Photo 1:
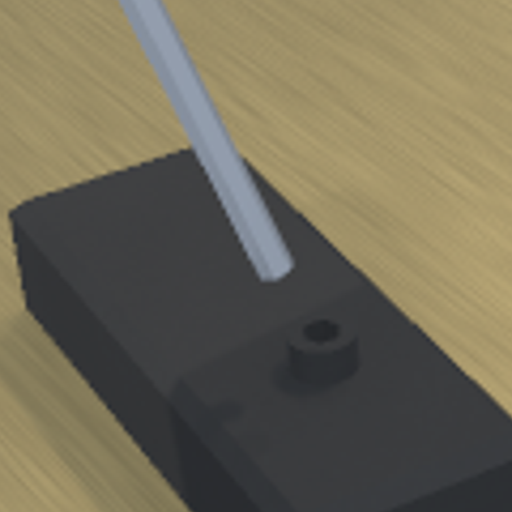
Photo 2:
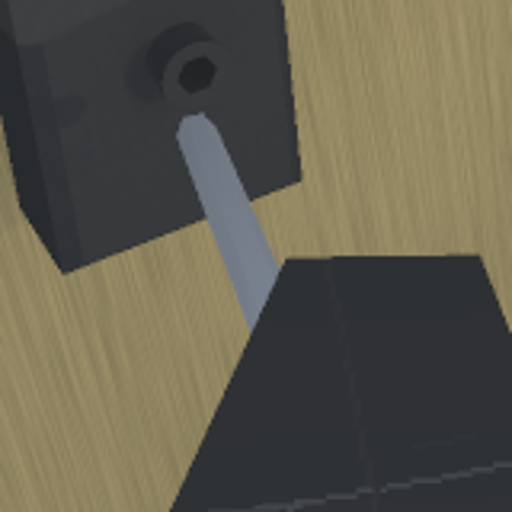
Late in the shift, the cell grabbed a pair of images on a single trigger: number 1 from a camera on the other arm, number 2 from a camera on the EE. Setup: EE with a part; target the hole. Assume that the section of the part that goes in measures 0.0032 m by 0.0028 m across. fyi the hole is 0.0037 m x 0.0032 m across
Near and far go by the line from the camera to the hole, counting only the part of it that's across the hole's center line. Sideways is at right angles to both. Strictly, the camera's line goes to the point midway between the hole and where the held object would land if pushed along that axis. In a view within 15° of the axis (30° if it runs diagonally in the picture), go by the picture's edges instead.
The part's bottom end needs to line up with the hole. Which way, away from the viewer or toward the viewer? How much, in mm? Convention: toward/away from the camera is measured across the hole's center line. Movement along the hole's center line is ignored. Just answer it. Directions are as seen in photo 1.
Away, 1 mm
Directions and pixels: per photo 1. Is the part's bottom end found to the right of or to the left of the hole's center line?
Left
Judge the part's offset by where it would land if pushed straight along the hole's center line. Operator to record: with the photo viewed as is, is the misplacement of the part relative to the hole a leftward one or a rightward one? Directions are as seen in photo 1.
Leftward
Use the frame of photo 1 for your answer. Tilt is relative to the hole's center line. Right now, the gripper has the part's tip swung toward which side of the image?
Right
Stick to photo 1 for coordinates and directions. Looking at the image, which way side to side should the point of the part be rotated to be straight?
Left
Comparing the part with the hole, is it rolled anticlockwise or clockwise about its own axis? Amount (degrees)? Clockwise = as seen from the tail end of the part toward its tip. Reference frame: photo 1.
Clockwise, 1 degree
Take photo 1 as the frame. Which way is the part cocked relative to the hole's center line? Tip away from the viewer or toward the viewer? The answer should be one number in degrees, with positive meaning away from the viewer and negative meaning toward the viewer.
-9
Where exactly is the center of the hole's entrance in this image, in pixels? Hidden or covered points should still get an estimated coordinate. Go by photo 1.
(321, 331)
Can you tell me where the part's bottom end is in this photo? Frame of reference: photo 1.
(277, 272)
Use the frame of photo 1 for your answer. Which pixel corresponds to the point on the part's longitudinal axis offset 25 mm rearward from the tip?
(149, 17)
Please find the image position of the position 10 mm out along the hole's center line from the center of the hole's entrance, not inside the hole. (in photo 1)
(312, 236)
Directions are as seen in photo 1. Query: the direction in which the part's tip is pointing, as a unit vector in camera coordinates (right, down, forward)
[0.38, 0.80, 0.46]
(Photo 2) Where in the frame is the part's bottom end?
(195, 130)
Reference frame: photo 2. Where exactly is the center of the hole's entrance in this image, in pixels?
(197, 75)
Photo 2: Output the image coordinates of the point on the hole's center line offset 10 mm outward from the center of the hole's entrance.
(248, 132)
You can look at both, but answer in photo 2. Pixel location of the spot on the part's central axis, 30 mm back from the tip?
(258, 283)
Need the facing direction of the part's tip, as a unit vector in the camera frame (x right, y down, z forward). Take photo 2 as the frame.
[-0.25, -0.22, 0.94]
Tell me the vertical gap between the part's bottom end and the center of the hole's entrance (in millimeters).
8 mm
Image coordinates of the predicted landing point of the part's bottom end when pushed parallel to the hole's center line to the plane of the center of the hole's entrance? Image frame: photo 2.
(159, 87)
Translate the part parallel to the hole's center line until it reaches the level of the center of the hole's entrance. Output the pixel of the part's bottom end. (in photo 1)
(285, 343)
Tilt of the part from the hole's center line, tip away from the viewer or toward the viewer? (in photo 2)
Away
